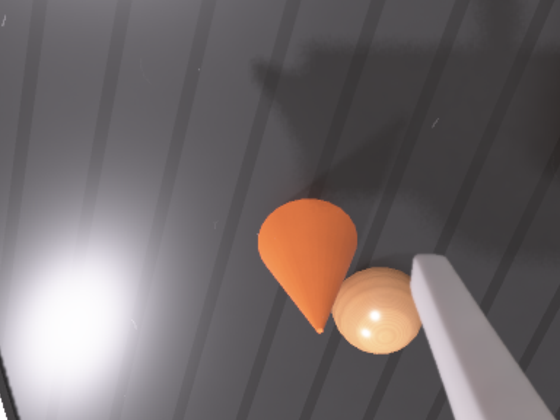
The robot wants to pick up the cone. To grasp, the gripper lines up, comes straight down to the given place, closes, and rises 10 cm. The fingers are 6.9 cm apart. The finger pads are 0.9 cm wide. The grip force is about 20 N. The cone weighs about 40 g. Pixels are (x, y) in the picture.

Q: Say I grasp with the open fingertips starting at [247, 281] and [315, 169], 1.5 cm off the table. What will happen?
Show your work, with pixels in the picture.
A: Way in: clear.
The fingers overlap it by 0.8 cm from their tips.
They only catch its edge, so the first finger pushes it aside.
Answer: A finger catches its edge, and pushes it aside.
